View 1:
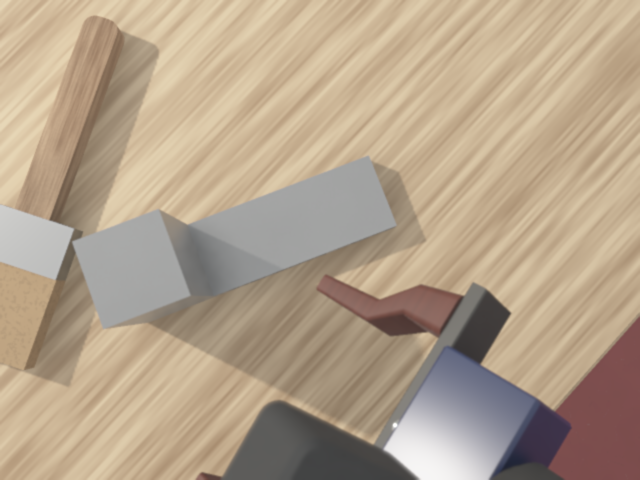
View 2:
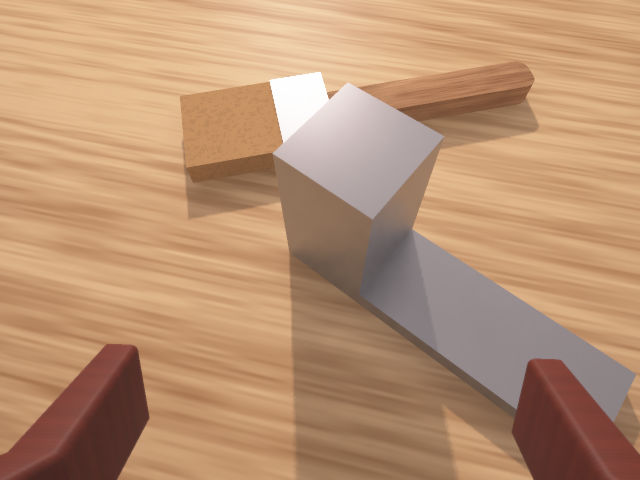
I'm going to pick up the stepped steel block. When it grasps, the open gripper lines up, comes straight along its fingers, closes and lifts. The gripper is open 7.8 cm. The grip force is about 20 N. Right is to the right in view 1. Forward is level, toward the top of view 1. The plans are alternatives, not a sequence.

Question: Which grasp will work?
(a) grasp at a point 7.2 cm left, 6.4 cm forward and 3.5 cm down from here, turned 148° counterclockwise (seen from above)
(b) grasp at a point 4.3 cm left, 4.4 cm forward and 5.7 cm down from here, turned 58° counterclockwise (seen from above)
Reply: (b)
